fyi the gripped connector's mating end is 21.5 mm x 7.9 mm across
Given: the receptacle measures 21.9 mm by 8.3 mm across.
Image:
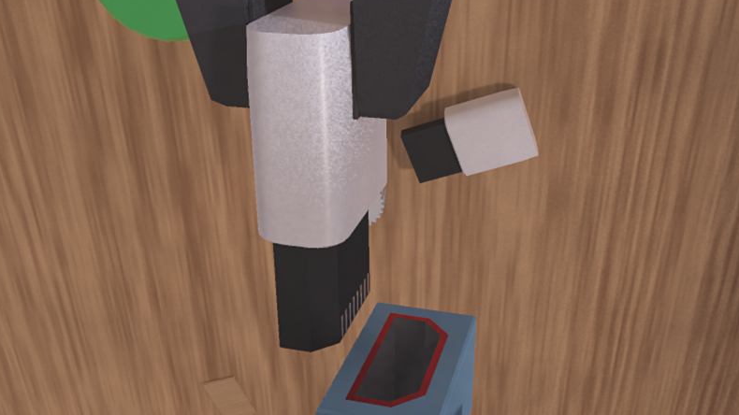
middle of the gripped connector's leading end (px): (330, 313)
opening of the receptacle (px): (403, 357)
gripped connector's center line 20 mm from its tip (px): (326, 191)
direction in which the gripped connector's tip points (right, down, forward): [0.01, 0.93, 0.38]
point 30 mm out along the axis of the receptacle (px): (406, 171)
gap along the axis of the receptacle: 6 mm
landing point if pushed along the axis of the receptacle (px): (331, 345)
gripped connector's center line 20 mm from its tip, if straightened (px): (328, 191)
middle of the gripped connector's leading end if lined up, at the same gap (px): (403, 325)
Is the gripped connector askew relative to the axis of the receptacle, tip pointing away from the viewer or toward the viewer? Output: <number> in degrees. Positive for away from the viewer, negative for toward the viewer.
+0.3
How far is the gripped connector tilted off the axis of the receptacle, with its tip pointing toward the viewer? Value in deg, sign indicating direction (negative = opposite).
-0.3
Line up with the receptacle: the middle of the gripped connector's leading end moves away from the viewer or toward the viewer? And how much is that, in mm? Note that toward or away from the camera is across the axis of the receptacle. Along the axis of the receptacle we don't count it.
3 mm toward
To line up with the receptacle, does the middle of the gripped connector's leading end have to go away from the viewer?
no
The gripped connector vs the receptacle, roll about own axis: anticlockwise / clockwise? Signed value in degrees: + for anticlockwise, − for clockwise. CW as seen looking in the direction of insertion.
0.0
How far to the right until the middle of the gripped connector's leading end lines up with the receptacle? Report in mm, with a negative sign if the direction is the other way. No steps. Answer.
+11
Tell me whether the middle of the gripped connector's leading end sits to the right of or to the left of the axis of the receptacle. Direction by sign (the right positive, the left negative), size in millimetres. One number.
-11
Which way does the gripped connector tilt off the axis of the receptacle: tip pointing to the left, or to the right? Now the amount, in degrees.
0.8° right
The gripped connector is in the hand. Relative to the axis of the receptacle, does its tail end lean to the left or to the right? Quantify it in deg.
0.8° left
